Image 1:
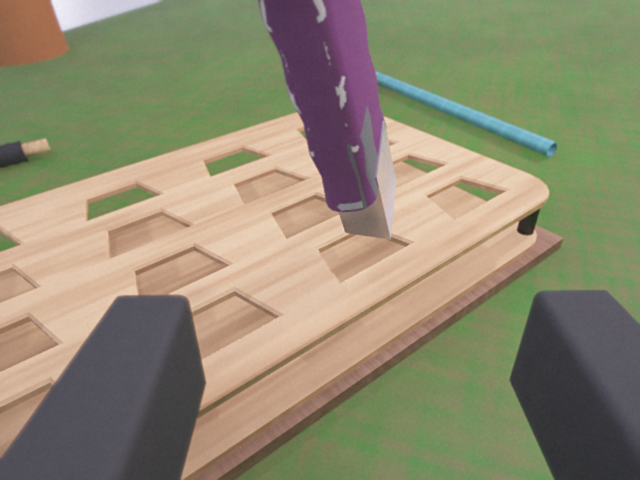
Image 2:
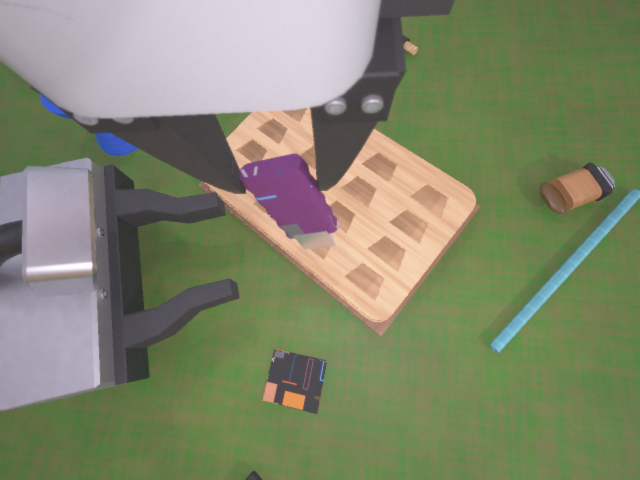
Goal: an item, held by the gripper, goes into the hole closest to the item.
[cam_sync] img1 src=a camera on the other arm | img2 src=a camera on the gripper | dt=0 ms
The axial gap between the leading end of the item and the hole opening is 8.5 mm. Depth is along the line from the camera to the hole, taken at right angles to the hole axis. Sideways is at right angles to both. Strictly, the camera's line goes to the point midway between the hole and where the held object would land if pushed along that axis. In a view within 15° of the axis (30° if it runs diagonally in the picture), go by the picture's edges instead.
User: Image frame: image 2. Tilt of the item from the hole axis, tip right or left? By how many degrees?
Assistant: 7° right
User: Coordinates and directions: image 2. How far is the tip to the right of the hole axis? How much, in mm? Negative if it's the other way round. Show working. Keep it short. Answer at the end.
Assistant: Tip at [320, 240], hole at [316, 240]
Gap along the axis ≈ 8.5 mm
Pushed straight in, it lands at [321, 243]
Its miss has a component of 3.5 px right
Scale that way ≈ 1.58 px/mm
Offset = 3.5 / 1.58 = 2.2 mm
Answer: 2.2
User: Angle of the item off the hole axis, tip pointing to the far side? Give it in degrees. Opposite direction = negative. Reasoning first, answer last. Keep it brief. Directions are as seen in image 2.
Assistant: Tip at [320, 240]
50 mm back along its center line: [288, 194]
If it were straight, that would be at [308, 208]
The difference has a component of 22.4 px to the far side
At about 1.9 px/mm, that's 22.4 / 1.9 = 11.8 mm
Its tail end leans asin(11.8 / 50) = 14° that way, so its tip points to the near side
Answer: -14
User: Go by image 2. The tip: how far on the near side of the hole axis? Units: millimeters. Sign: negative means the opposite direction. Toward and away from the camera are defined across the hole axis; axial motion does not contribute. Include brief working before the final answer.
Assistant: Image 2: tip at [320, 240], hole at [316, 240]
Image 1: tip at [371, 212], hole at [358, 247]
Let g be the gap along the axis, d the offset away from image 2's camera, and s the offset to the right in image 2
s ≈ 2.2 mm
In image 2 it looks -0.7 mm out along the axis: 0.32 g + 0.95 d - 0.02 s = -0.7
In image 1 it looks 8.5 mm out along the axis: 0.79 g - 0.12 d + 0.59 s = 8.5
Solving: g = 8.6 mm, d = -3.6 mm
Answer: 3.6
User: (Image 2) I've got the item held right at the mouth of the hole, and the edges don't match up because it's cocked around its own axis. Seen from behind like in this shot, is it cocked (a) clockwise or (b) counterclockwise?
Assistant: b
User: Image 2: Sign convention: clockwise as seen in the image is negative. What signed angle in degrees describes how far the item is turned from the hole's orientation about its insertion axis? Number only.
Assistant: 41
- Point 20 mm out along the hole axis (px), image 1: [359, 176]
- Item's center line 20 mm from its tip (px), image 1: [354, 145]
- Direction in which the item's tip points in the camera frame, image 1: [0.26, 0.67, 0.69]
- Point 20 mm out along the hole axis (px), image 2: [312, 230]
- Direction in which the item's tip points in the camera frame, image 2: [0.31, 0.46, 0.83]
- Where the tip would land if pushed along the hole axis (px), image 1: [370, 240]
